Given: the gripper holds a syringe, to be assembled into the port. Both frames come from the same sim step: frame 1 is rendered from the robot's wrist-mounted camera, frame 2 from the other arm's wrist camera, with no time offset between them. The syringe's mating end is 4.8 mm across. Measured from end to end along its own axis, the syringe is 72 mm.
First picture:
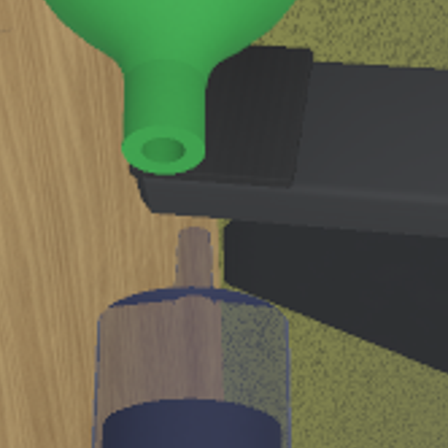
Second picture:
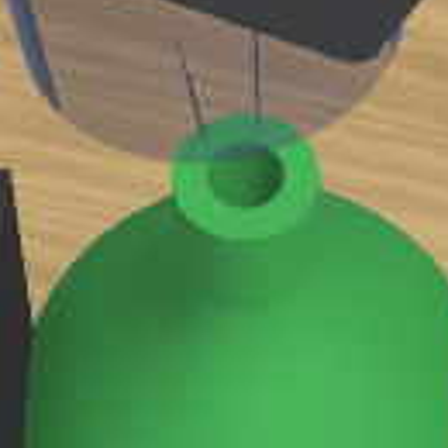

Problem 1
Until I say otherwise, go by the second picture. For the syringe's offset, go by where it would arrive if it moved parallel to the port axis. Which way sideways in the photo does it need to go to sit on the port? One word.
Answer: right
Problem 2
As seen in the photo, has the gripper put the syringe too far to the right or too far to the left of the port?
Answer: It has put it too far to the left.
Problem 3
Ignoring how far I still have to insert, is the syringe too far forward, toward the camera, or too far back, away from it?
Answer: It's too far forward.
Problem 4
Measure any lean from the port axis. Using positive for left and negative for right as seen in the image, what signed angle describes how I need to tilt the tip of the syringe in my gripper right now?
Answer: 3°
